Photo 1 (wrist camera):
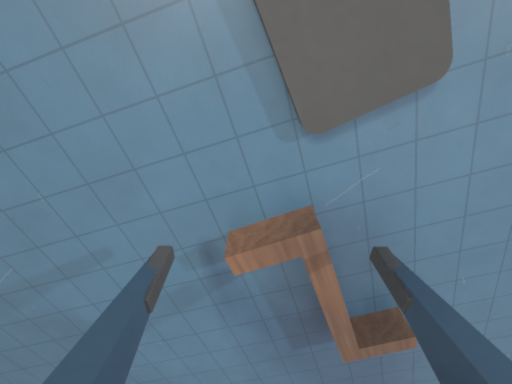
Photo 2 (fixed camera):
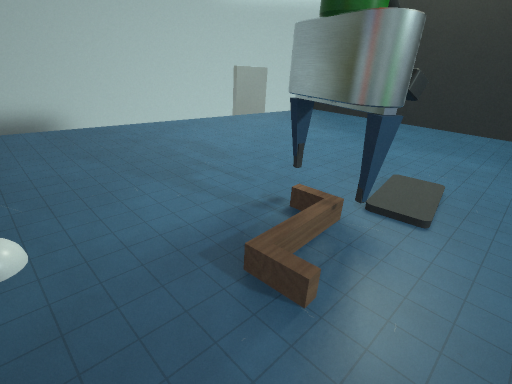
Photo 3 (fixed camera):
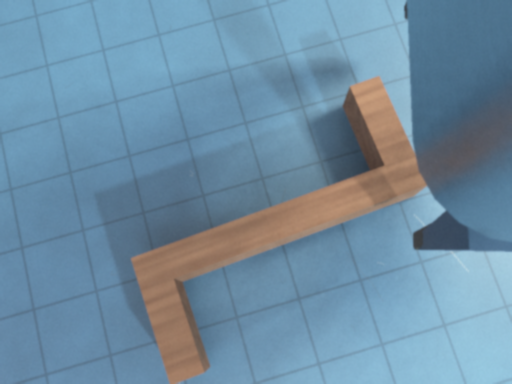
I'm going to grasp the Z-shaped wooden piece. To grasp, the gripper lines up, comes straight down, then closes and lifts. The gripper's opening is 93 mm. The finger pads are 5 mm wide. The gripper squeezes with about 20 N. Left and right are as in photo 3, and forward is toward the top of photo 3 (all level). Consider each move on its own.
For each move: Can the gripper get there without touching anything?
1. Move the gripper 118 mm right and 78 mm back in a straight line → Yes.
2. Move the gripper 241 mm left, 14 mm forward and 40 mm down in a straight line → No.
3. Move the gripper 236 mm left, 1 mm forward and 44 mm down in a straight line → No.
